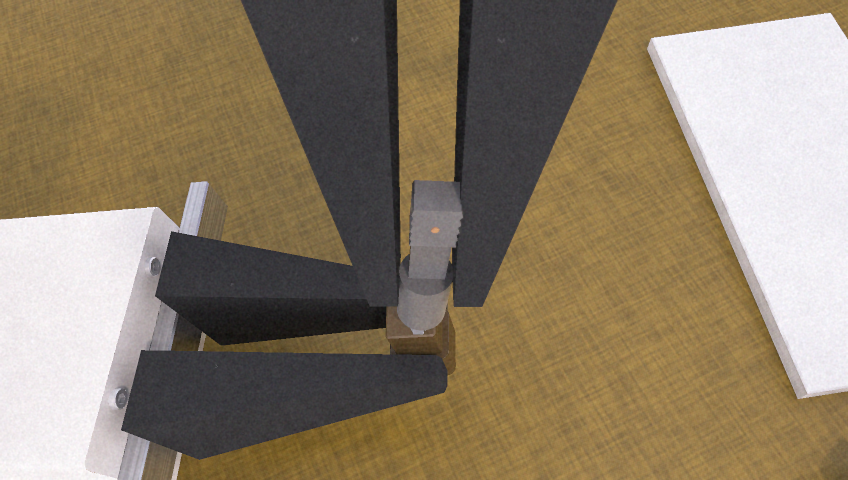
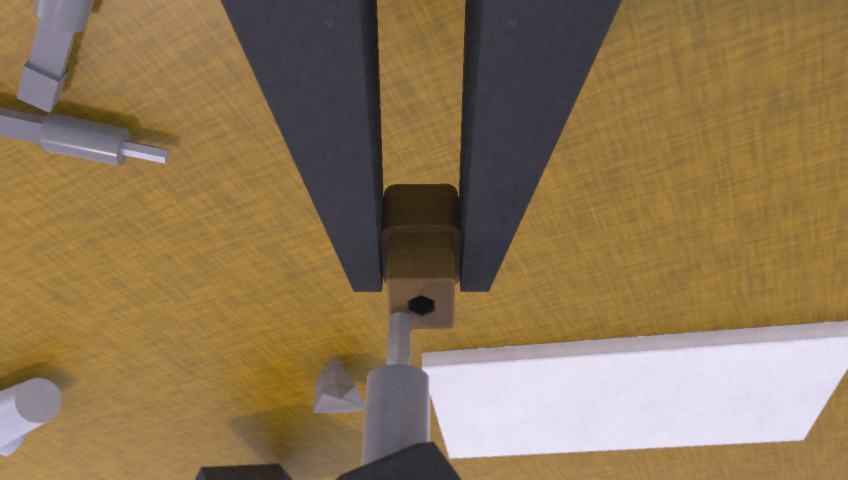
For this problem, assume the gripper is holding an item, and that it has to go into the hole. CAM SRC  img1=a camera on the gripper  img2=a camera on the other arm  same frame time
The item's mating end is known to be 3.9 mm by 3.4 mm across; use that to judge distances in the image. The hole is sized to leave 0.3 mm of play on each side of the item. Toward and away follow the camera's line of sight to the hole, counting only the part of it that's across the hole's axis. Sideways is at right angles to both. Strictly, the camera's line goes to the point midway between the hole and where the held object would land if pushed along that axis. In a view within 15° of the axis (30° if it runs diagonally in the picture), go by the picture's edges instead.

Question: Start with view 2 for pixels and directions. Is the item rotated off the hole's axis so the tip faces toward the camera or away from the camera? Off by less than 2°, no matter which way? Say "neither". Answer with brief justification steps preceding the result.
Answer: Tip at [400, 317]
10 mm back along its center line: [398, 375]
If it were straight, that would be at [398, 367]
The difference has a component of 10.0 px away from the camera
At about 4.33 px/mm, that's 10.0 / 4.33 = 2.3 mm
Its tail end leans asin(2.3 / 10) = 13° that way, so its tip points toward the camera
So: Toward

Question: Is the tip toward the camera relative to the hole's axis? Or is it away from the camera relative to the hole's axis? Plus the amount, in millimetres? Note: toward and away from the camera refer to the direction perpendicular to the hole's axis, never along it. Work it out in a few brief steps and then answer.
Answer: View 2: tip at [400, 317], hole at [421, 306]
View 1: tip at [418, 327], hole at [410, 314]
Let g be the gap along the axis, d the offset away from view 2's camera, and s the offset to the right in view 2
s ≈ -3.3 mm
In view 2 it looks 1.8 mm out along the axis: 0.71 g + 0.71 d + 0.02 s = 1.8
In view 1 it looks 0.3 mm across the axis (right is positive): 0.89 d + 0.46 s = 0.3
Solving: g = 0.6 mm, d = 2.0 mm
So: Away, 2.0 mm

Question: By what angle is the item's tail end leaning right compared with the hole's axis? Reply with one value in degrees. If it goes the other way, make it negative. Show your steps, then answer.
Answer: Tip at [400, 317]
10 mm back along its center line: [398, 375]
If it were straight, that would be at [398, 367]
The difference has a component of 0.1 px left
At about 6.75 px/mm, that's 0.1 / 6.75 = 0.0 mm
Its tail end leans asin(0.0 / 10) = 0° that way
So: 0

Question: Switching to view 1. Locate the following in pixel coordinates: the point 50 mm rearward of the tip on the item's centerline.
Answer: [436, 207]

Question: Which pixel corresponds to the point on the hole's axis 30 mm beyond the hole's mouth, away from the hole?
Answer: [379, 251]

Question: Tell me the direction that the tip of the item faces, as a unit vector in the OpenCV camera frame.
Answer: [-0.06, 0.48, 0.88]

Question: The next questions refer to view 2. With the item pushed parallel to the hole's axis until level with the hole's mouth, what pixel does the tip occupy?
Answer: [400, 315]

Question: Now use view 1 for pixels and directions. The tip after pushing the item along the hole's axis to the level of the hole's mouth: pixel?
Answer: [418, 328]
